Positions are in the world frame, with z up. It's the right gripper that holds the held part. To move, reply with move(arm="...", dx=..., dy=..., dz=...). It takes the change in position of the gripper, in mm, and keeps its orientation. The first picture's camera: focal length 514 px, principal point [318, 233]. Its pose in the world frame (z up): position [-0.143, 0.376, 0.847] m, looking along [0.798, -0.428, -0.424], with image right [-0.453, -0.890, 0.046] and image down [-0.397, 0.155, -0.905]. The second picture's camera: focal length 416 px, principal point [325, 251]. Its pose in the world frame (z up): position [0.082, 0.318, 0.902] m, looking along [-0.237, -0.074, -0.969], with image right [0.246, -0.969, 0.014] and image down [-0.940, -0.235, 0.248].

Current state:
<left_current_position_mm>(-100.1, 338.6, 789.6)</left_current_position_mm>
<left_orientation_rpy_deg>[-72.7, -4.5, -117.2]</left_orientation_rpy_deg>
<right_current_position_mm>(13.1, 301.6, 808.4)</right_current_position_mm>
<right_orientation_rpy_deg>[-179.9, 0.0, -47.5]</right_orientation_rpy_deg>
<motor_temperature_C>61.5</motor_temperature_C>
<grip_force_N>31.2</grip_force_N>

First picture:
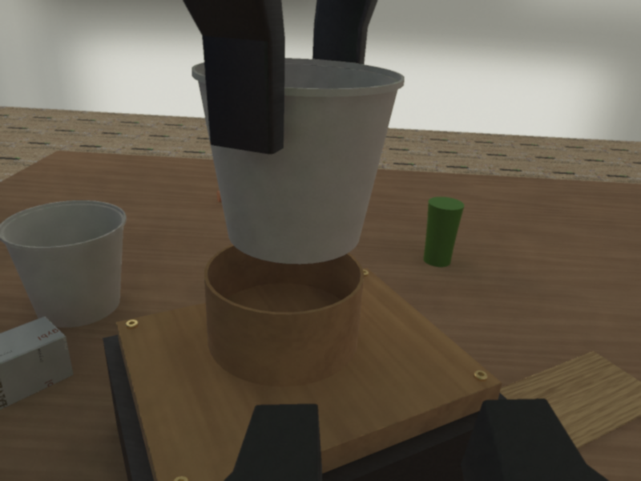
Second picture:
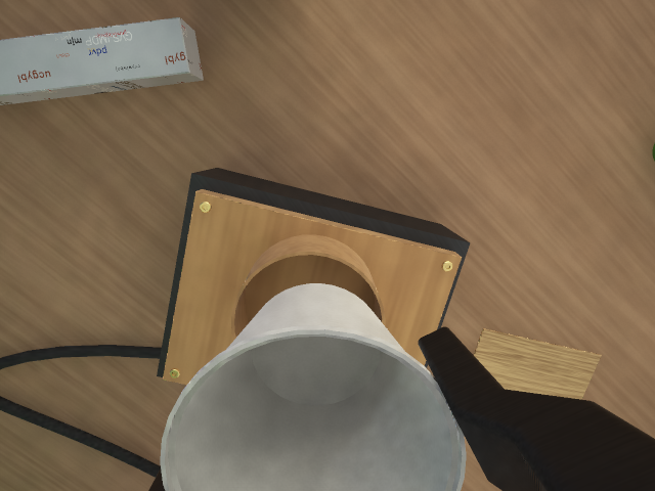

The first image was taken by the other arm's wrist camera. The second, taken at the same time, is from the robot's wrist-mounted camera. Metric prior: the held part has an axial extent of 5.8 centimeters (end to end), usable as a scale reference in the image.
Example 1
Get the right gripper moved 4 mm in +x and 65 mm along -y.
move(arm="right", dx=4.0, dy=-65.0, dz=0.0)

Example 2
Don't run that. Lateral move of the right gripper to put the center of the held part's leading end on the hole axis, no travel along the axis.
move(arm="right", dx=0.5, dy=3.3, dz=0.0)
